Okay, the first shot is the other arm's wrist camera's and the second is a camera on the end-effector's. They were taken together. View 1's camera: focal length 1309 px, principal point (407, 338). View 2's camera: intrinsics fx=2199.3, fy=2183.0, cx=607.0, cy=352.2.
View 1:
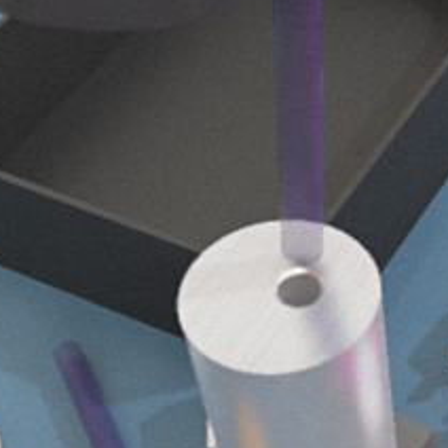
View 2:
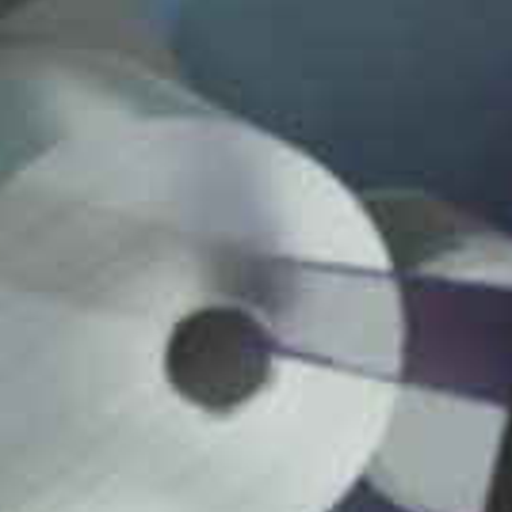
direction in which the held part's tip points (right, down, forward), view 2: [-0.53, -0.09, 0.84]
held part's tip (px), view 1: (302, 253)
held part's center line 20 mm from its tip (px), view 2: (381, 324)
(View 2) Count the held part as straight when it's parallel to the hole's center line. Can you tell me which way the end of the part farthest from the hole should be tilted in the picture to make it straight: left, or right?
Left
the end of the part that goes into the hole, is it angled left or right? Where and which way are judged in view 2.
left
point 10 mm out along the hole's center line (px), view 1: (293, 253)
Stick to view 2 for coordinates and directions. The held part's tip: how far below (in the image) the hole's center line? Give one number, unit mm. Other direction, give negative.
-5
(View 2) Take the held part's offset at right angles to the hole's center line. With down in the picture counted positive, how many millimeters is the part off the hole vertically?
-5 mm
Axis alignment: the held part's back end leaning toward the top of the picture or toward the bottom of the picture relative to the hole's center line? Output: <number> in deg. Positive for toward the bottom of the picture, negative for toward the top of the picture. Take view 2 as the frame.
-7
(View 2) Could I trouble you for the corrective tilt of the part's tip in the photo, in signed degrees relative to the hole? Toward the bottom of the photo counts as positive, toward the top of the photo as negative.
-7°
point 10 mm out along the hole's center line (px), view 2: (250, 388)
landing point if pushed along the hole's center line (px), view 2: (262, 297)
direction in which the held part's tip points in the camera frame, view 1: [-0.03, 0.76, 0.65]
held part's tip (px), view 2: (272, 304)
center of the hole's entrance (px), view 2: (220, 359)
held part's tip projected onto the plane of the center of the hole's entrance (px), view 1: (304, 264)
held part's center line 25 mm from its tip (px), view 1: (300, 144)
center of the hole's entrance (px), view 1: (299, 287)
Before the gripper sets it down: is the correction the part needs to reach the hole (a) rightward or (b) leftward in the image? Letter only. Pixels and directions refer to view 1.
b
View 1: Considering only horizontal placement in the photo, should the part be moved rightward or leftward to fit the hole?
It should be moved leftward.
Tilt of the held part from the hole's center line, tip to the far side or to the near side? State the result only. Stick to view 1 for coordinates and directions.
near side
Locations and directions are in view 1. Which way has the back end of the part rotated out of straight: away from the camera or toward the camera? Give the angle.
Away from the camera, 10°
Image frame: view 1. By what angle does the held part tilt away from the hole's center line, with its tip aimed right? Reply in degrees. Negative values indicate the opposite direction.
-6
